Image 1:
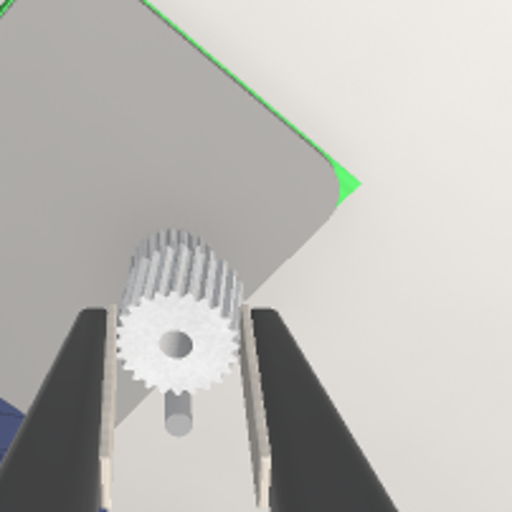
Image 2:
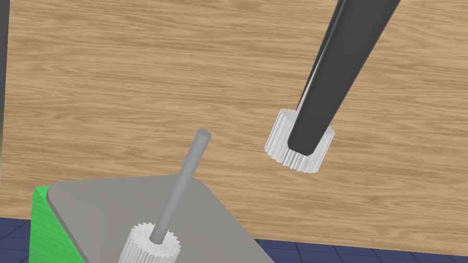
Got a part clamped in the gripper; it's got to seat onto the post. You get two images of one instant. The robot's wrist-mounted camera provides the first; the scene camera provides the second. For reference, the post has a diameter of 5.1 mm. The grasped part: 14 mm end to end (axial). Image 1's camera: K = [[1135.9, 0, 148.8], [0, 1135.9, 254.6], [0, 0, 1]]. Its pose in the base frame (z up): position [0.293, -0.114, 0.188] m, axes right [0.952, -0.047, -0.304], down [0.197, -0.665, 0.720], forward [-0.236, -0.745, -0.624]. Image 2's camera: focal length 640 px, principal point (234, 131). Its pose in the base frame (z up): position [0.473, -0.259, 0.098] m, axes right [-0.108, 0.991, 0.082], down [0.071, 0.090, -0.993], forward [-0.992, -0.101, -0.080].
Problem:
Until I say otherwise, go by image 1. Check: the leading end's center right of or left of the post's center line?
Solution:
Right
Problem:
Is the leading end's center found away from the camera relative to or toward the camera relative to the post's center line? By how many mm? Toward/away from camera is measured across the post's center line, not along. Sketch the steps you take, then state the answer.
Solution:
Image 1: leading end at (184, 295), post at (178, 425)
Image 2: leading end at (291, 158), post at (204, 132)
Let g be the gap along the axis, d the offset away from image 1's camera, and s the offset to the right in image 1
s ≈ 2.0 mm
In image 1 it looks -21.4 mm out along the axis: 0.59 g + 0.81 d - 0.01 s = -21.4
In image 2 it looks 4.1 mm out along the axis: 0.91 g - 0.42 s = 4.1
Solving: g = 5.4 mm, d = -30.3 mm
Answer: Toward, 30.3 mm
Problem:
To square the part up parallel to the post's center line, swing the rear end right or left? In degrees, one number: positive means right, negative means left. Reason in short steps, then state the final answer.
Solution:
Leading end at (184, 295)
10 mm back along its center line: (178, 329)
If it were straight, that would be at (186, 326)
The difference has a component of 7.7 px left
At about 6.27 px/mm, that's 7.7 / 6.27 = 1.2 mm
Its rear end leans asin(1.2 / 10) = 7° that way, so its leading end points right
Answer: 7
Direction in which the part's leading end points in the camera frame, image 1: [0.12, -0.51, 0.85]
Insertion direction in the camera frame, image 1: [0.00, -0.46, 0.89]
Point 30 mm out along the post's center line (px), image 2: (239, 57)
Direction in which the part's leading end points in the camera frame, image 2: [-0.36, 0.89, 0.29]
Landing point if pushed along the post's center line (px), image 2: (284, 171)
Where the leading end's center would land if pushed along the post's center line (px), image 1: (183, 280)
